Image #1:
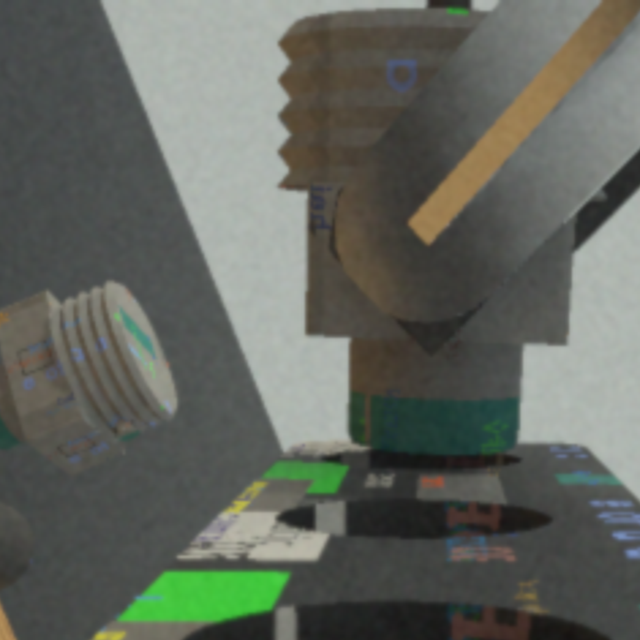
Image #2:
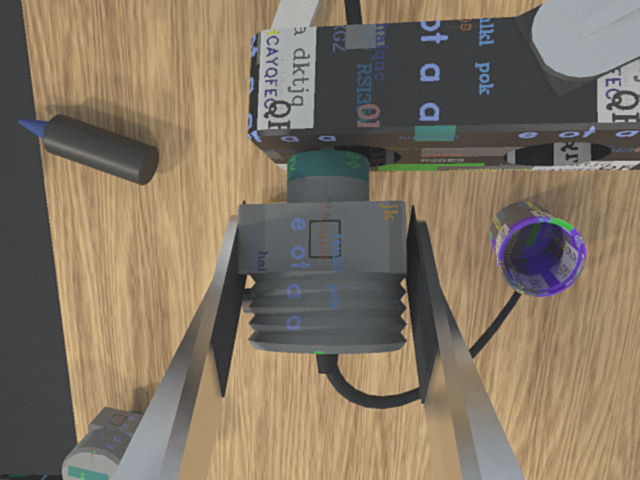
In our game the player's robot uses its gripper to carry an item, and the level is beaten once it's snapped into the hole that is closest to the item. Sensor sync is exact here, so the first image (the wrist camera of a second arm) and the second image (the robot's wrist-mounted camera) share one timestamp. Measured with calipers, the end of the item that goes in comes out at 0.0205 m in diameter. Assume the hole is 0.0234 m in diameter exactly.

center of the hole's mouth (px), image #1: (421, 458)
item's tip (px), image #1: (432, 443)
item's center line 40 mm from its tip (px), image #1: (446, 87)
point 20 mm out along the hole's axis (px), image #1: (422, 280)
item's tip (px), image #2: (328, 161)
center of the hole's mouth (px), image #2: (353, 157)
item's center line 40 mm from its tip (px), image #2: (327, 323)
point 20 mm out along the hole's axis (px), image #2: (351, 237)
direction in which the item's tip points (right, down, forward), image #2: [0.01, -0.99, 0.12]
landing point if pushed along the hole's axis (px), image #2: (328, 156)
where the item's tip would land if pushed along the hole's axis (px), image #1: (432, 453)
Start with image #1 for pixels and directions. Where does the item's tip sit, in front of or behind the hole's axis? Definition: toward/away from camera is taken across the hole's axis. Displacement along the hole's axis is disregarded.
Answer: behind
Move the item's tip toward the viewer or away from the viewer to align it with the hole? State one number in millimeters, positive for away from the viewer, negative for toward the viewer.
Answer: -6.2
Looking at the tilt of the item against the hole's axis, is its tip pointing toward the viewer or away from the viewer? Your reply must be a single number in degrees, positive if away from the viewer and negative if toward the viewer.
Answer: 2
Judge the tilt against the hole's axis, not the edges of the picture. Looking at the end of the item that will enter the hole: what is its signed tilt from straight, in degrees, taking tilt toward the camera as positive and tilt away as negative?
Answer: -2°
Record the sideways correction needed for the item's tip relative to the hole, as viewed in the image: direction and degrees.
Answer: Right, 2°
